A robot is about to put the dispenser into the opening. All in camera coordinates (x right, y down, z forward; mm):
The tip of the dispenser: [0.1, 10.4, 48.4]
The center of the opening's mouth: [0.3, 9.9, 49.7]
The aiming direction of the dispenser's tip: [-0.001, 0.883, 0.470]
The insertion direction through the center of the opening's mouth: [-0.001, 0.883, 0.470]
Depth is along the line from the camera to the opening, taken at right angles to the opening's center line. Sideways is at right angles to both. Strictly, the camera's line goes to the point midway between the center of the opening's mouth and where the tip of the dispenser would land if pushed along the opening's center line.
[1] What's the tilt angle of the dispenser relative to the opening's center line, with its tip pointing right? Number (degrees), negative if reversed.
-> 0
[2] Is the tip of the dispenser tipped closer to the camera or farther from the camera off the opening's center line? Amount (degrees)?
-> 0°
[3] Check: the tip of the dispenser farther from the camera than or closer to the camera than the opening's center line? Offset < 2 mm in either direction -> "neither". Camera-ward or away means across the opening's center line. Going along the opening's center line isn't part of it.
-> neither
